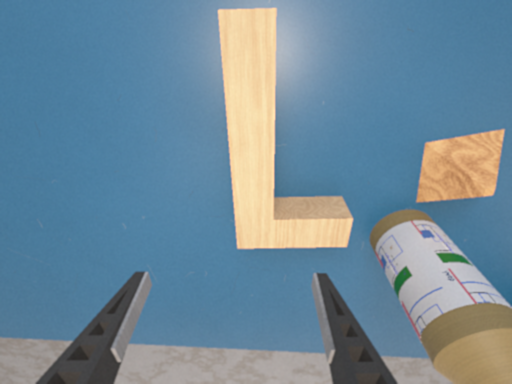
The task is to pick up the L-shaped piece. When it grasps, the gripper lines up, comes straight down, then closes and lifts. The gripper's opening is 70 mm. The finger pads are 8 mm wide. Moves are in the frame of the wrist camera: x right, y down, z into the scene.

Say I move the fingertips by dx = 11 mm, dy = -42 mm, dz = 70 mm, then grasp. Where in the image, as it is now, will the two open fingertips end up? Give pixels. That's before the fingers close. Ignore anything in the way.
[205, 185] and [306, 186]

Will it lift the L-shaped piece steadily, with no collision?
Yes

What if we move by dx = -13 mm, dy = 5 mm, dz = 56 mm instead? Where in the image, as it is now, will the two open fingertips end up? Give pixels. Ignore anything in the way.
[165, 257] and [273, 258]

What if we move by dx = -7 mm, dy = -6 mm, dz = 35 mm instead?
[163, 247] and [287, 248]

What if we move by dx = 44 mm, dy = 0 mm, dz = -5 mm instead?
[252, 282] and [421, 283]

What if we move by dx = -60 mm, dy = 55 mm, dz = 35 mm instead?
[68, 354] and [192, 355]

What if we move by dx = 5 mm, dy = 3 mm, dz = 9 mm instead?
[168, 279] and [318, 280]

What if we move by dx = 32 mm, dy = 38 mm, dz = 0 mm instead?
[224, 366] and [385, 367]

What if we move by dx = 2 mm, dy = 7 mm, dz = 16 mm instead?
[167, 281] and [308, 282]
